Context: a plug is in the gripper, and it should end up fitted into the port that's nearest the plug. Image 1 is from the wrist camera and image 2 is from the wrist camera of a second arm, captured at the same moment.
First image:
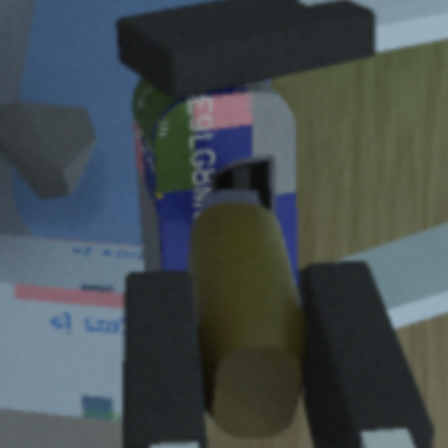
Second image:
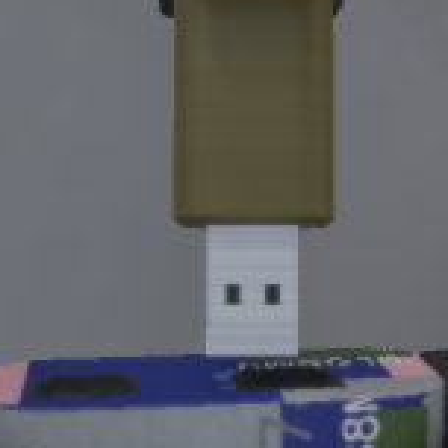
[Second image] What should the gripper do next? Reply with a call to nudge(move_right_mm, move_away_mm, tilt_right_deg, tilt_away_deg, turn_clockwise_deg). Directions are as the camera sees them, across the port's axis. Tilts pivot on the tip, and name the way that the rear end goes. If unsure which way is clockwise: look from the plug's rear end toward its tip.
nudge(2.9, -2.5, -1, -11, -8)
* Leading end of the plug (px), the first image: [226, 216]
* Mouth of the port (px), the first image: [243, 191]
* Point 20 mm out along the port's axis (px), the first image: [287, 258]
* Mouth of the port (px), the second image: [286, 378]
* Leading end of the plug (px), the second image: [253, 356]
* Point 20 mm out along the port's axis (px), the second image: [282, 155]
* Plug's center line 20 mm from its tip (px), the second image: [254, 139]
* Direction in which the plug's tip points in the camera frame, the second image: [-0.01, 0.99, -0.10]
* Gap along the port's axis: 1.5 mm
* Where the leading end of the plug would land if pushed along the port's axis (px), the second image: [253, 372]
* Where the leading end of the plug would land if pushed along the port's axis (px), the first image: [223, 212]
